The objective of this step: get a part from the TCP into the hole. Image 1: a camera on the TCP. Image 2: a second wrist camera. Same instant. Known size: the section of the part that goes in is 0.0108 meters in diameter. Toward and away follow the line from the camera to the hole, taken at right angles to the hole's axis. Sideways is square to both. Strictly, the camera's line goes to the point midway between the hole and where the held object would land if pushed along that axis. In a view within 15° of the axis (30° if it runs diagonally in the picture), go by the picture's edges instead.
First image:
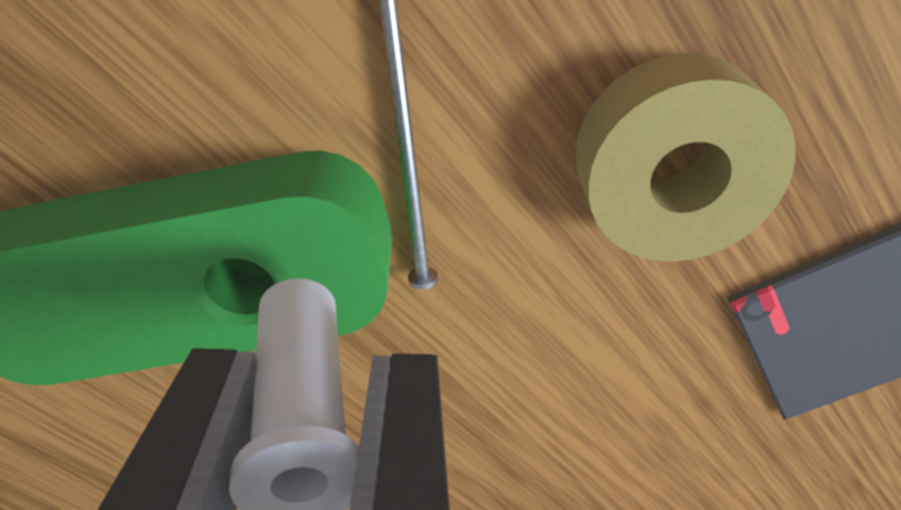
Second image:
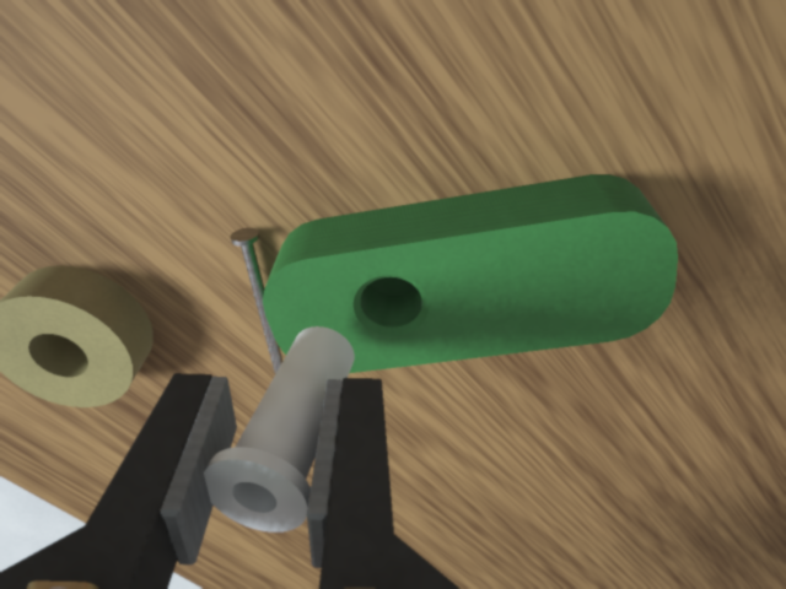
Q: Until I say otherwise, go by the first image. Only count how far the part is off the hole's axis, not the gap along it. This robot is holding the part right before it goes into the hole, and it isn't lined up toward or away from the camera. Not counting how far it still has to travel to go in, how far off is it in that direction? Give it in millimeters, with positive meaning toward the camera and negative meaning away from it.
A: +8 mm

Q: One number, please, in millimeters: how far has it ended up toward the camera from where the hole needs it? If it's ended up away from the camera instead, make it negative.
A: +8 mm

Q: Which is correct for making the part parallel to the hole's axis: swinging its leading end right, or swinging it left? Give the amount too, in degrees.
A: Right, 9°
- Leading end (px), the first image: [297, 308]
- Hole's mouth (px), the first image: [238, 291]
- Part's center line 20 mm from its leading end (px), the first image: [298, 414]
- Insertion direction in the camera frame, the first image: [-0.02, -0.57, 0.82]
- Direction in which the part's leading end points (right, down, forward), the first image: [-0.19, -0.58, 0.80]
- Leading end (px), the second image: [324, 351]
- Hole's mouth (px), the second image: [391, 306]
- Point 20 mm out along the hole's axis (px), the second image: [385, 384]
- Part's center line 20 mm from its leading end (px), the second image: [282, 438]
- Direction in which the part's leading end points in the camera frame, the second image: [0.20, -0.55, 0.81]
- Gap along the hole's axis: 9 mm
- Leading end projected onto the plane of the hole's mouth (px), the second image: [330, 320]
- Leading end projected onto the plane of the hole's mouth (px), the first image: [306, 272]

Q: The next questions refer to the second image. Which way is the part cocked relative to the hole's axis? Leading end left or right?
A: Right

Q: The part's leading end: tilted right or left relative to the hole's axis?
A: Right
